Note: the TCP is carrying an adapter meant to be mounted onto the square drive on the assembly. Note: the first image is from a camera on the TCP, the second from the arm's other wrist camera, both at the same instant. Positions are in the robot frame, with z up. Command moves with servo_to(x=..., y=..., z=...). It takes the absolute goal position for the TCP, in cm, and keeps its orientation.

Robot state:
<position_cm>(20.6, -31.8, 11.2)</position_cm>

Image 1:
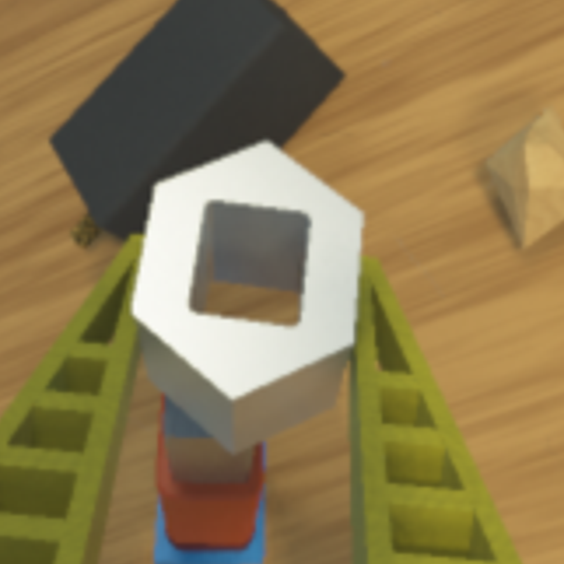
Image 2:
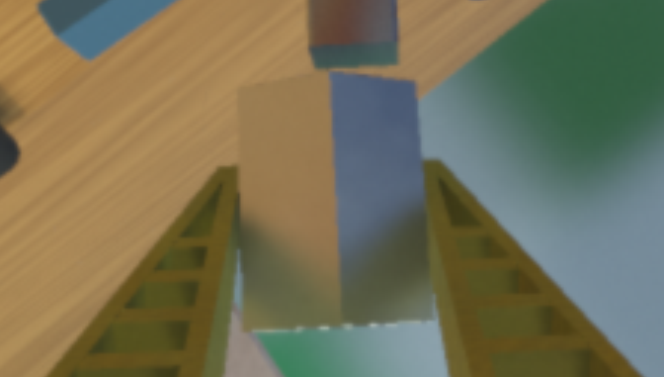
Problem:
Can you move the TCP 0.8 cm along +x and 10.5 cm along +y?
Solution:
servo_to(x=21.4, y=-21.3, z=11.2)
